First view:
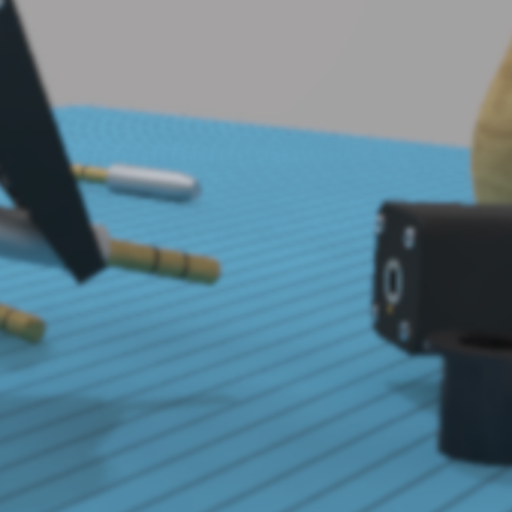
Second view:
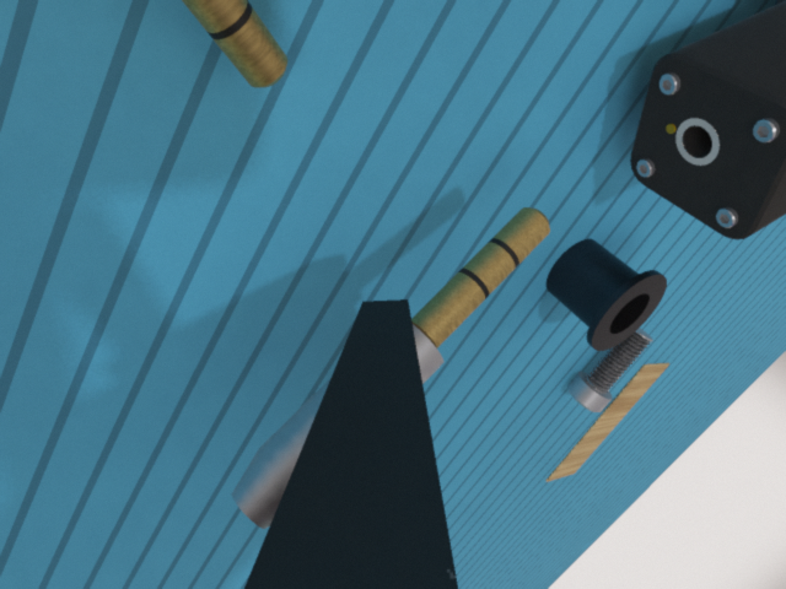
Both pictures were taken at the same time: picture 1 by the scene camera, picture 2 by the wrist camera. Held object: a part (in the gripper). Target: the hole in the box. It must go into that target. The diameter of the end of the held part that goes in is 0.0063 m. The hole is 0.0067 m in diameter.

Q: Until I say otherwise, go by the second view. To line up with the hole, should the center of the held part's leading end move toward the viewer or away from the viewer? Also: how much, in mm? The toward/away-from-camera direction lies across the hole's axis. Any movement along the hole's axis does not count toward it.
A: Away, 2.4 mm

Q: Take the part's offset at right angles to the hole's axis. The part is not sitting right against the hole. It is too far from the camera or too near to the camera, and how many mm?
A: Too near to the camera, by 2.4 mm.

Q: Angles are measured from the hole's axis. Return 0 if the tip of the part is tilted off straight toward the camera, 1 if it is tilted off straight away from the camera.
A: 0

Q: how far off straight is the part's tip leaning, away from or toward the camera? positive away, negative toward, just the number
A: -3°

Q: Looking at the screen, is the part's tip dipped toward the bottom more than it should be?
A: No

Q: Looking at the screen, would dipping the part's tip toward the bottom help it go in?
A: Yes
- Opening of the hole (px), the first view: [393, 281]
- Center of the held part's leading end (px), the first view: [216, 272]
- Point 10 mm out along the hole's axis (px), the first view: [351, 280]
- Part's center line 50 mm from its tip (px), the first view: [15, 234]
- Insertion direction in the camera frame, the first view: [0.97, 0.06, 0.23]
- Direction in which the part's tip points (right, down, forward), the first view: [0.87, 0.24, 0.43]
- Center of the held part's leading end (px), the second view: [538, 217]
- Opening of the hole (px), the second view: [697, 142]
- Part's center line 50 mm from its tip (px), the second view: [328, 430]
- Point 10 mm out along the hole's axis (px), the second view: [660, 161]
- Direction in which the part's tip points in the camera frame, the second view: [0.70, -0.68, 0.22]
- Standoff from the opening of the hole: 40.9 mm
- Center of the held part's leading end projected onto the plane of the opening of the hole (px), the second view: [704, 132]
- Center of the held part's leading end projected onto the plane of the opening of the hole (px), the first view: [389, 276]
